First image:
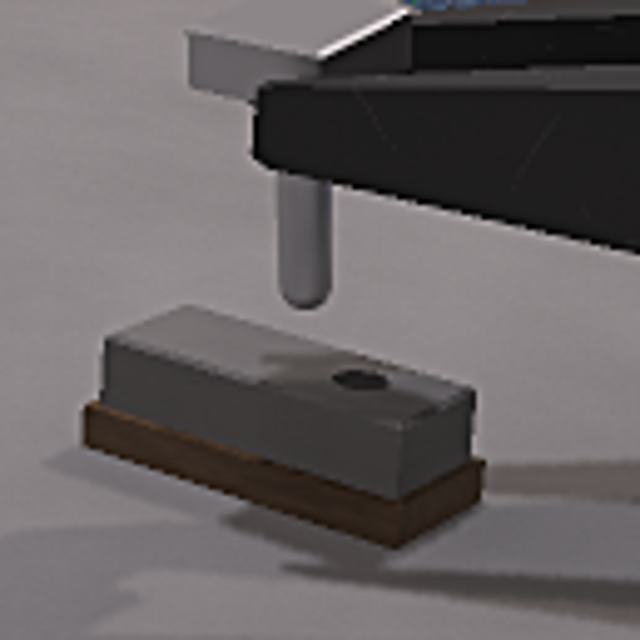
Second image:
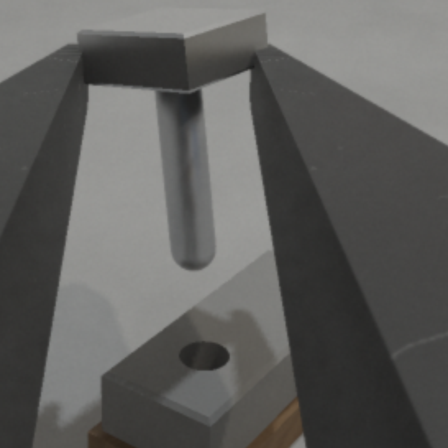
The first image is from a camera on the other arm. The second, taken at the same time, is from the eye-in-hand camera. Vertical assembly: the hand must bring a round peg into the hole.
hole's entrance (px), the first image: (361, 380)
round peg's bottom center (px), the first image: (306, 307)
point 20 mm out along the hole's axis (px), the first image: (377, 220)
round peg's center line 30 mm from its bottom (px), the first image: (300, 65)
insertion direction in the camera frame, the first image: [-0.08, 0.94, 0.34]
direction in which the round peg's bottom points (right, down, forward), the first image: [0.03, 0.90, 0.43]
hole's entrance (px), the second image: (204, 355)
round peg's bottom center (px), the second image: (195, 269)
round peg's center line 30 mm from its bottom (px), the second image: (175, 60)
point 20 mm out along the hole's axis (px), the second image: (206, 223)
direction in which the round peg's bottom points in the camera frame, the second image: [0.09, 0.97, 0.21]
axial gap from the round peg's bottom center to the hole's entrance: 9.1 mm
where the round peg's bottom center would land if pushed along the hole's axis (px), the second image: (194, 325)
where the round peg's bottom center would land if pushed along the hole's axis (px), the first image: (300, 380)

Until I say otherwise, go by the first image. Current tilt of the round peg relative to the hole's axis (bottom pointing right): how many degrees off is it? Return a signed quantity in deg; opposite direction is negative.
+6

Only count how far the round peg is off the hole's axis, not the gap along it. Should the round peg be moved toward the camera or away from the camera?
away from the camera

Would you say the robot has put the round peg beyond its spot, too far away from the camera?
No

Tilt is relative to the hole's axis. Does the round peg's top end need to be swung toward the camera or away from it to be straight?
The top end needs to be swung away from the camera.

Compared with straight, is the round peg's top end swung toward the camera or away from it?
The top end is swung toward the camera.
